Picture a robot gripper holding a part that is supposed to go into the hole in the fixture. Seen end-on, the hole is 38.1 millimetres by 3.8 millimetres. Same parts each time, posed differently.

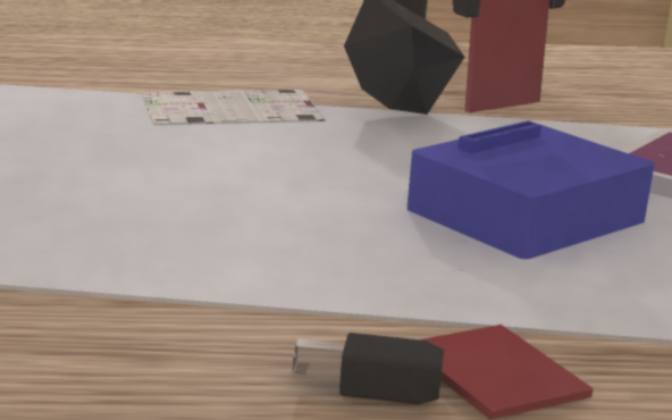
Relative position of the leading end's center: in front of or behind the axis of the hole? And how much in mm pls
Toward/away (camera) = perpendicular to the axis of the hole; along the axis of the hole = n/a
3.7 mm behind
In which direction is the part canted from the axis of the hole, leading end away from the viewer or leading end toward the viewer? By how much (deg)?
2.1 deg toward

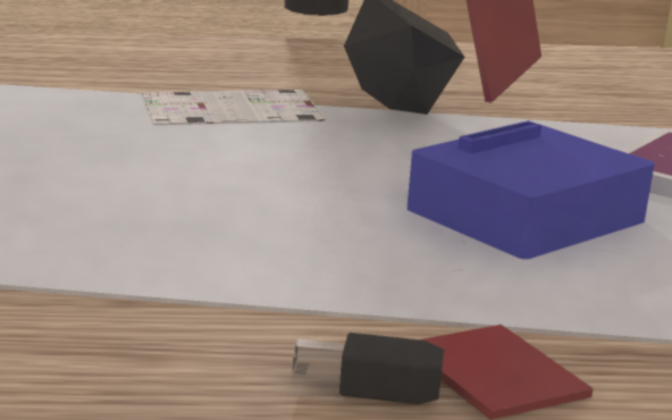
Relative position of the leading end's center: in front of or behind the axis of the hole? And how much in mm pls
2.3 mm behind
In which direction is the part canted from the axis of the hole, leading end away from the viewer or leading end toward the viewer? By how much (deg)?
14.8 deg away

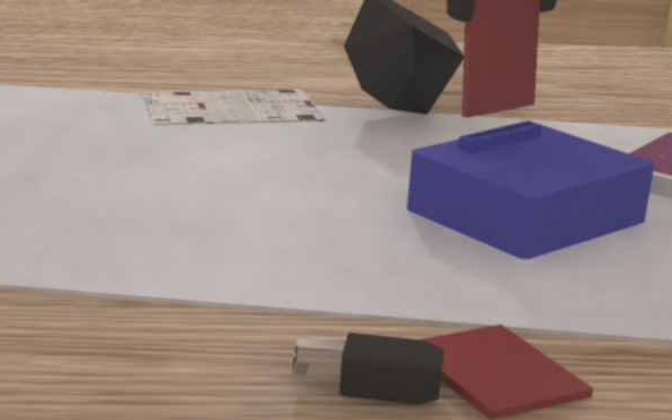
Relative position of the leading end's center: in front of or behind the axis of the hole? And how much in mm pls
2.0 mm in front
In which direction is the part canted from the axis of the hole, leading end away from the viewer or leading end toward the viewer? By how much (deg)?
3.5 deg toward

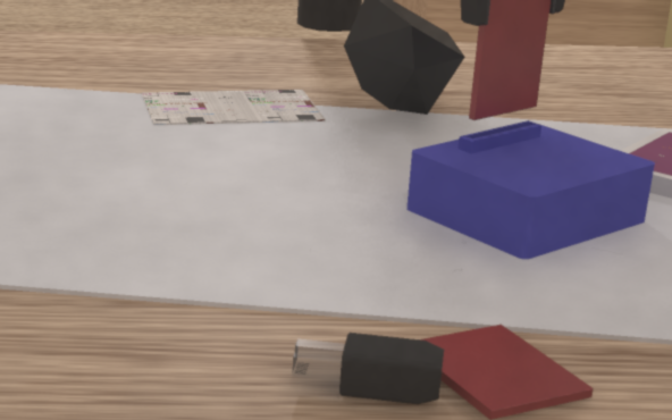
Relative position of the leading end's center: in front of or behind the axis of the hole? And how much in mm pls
0.0 mm
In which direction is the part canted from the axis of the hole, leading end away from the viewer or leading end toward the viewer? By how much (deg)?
0.0 deg

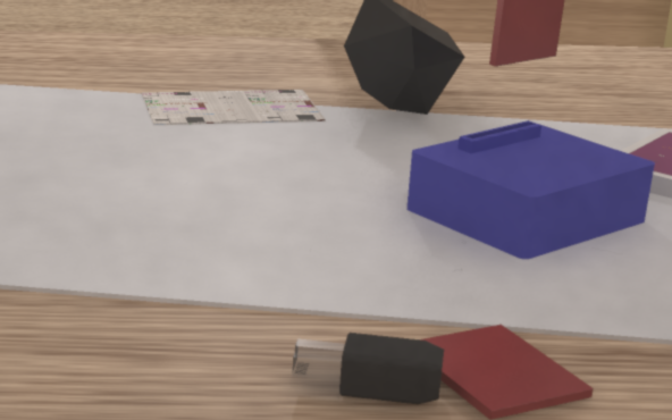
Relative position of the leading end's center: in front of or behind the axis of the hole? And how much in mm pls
3.6 mm behind
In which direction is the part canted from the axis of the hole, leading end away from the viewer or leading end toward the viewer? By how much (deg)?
0.8 deg toward

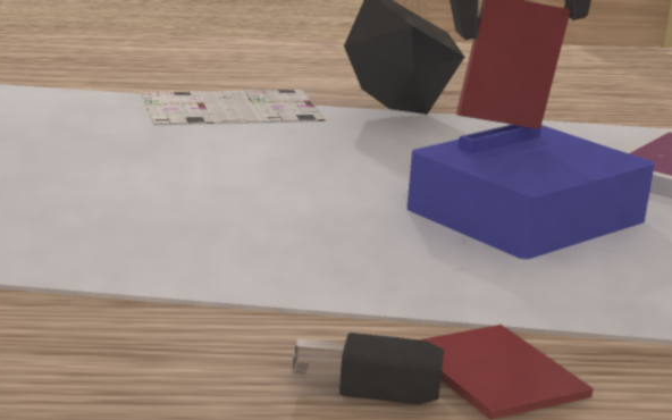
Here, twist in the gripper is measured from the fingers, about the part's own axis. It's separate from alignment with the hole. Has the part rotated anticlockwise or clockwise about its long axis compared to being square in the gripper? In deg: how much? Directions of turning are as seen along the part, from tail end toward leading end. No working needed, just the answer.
2.2 deg anticlockwise
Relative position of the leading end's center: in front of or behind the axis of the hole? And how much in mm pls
1.7 mm in front
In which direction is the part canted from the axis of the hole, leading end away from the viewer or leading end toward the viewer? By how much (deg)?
10.6 deg toward

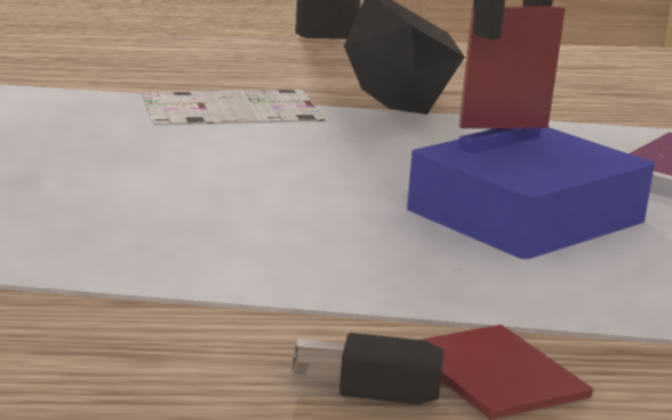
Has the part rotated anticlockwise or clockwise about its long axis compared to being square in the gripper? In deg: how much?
29.0 deg clockwise
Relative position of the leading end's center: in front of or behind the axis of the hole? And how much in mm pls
2.5 mm in front
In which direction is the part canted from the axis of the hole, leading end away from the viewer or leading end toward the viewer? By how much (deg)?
0.4 deg away

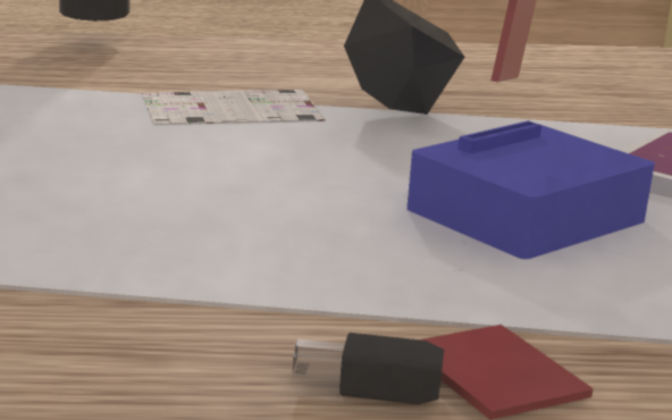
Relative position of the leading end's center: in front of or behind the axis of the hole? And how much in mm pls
6.8 mm in front
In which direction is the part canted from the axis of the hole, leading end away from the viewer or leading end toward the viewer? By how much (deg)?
9.4 deg toward
